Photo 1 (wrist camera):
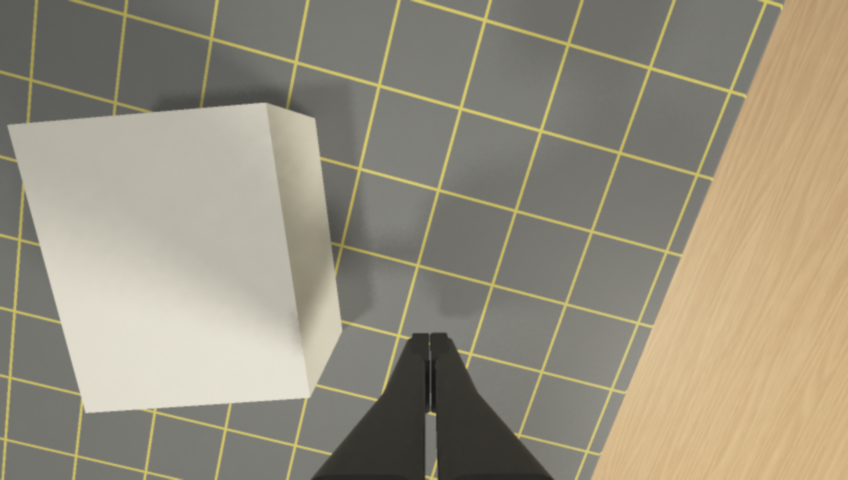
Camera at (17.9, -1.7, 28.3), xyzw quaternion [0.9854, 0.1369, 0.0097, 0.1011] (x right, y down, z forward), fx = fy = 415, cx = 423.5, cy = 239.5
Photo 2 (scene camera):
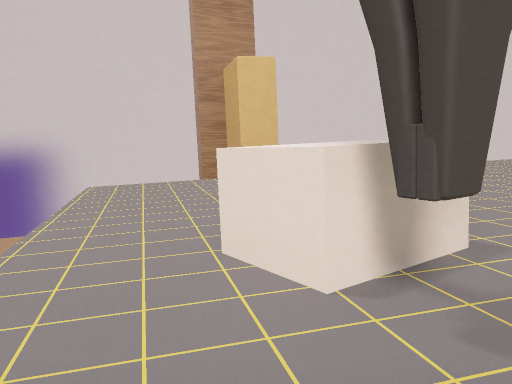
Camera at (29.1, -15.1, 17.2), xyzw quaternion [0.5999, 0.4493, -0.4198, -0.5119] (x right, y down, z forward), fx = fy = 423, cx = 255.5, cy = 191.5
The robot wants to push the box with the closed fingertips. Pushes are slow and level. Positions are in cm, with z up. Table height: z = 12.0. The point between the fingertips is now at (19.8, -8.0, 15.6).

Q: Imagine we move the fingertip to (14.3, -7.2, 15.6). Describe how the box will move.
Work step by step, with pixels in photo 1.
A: The push goes from (430, 356) to (272, 290).
In photo 1, it goes mostly left.
The center of mass is at (211, 250). Projected to the push's height, it's at (193, 259).
The push's line passes through the center of mass.
Pushing left, through the center of mass, slides it with almost no turn.
Answer: It slides along with almost no turn.

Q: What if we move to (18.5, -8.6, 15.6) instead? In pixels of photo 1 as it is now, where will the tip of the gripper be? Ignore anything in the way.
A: (386, 363)

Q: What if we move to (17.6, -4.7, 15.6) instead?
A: (390, 244)
